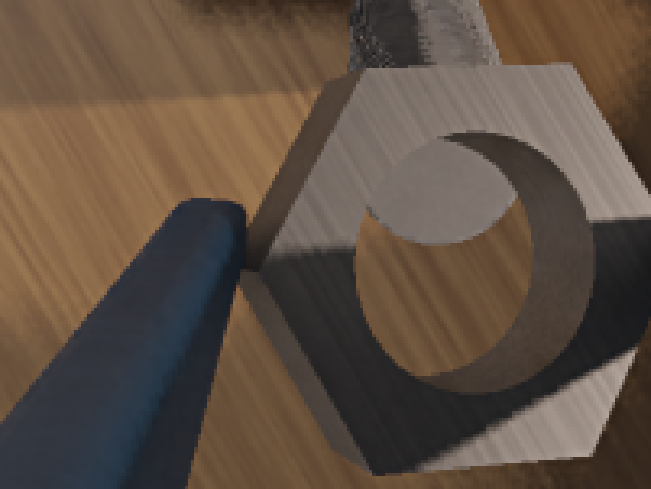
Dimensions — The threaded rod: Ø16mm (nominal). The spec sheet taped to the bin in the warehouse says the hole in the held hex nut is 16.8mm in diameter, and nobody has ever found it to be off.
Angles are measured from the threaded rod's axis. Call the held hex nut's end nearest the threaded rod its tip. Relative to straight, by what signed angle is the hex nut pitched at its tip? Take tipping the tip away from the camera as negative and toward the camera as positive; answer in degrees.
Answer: -16°
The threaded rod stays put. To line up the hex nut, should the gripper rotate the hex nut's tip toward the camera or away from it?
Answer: Rotate the tip 16° toward the camera.
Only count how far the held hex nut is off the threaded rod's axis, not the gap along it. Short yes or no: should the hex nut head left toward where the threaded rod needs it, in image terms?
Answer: No
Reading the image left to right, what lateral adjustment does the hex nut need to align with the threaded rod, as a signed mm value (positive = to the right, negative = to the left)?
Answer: +2 mm
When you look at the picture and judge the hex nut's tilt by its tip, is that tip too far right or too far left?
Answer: The tip is too far left.
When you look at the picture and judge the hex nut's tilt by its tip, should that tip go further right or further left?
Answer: The tip should go further right.
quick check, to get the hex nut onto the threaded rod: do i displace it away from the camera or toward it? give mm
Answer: toward the camera, 1 mm
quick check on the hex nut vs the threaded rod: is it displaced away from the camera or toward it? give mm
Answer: away from the camera, 1 mm
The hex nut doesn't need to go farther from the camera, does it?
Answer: No, it doesn't.
